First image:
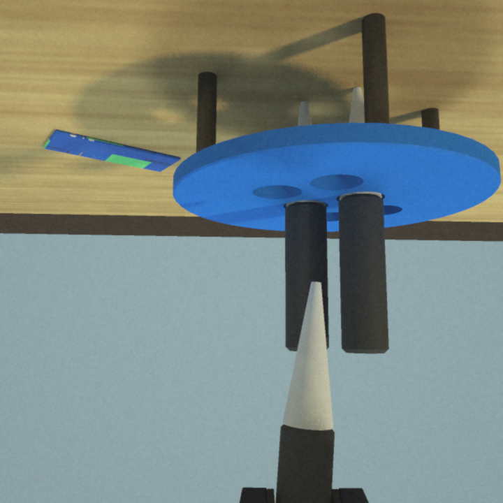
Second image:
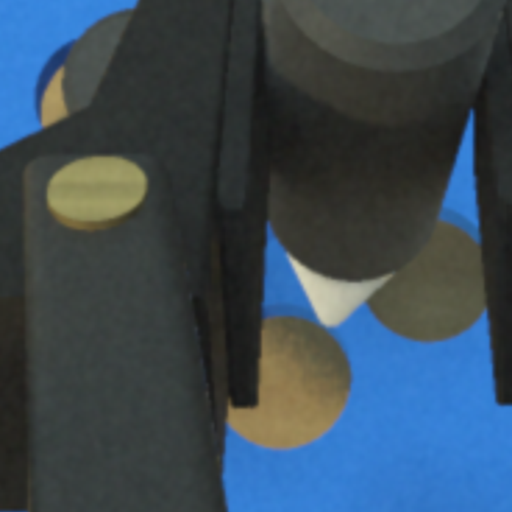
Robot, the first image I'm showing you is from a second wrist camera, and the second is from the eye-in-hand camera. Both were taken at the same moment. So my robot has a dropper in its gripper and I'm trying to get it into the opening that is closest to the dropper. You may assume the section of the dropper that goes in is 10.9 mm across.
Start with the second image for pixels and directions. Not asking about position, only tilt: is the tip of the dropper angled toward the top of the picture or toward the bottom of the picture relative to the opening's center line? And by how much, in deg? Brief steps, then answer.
Tip at (331,312)
50 mm back along its center line: (368,94)
If it were straight, that would be at (302,84)
The difference has a component of 10.4 px toward the bottom of the picture
At about 16.96 px/mm, that's 10.4 / 16.96 = 0.6 mm
Its rear end leans asin(0.6 / 50) = 1° that way, so its tip points toward the top of the picture
Final answer: 1 deg up

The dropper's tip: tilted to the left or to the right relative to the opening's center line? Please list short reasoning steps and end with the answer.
Tip at (331,312)
50 mm back along its center line: (368,94)
If it were straight, that would be at (302,84)
The difference has a component of 66.0 px to the right
At about 17.66 px/mm, that's 66.0 / 17.66 = 3.7 mm
Its rear end leans asin(3.7 / 50) = 4° that way, so its tip points to the left
Final answer: left
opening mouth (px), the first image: (336,182)
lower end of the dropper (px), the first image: (316,282)
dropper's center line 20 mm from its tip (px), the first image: (310,373)
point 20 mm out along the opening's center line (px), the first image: (338,267)
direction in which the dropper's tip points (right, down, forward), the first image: [0.08, -0.98, 0.17]
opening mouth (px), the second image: (281,375)
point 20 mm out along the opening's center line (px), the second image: (268,317)
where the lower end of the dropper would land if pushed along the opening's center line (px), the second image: (340,380)
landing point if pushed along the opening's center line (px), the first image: (314,181)

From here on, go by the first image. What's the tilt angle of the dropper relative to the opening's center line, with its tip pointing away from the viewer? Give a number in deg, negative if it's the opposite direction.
1
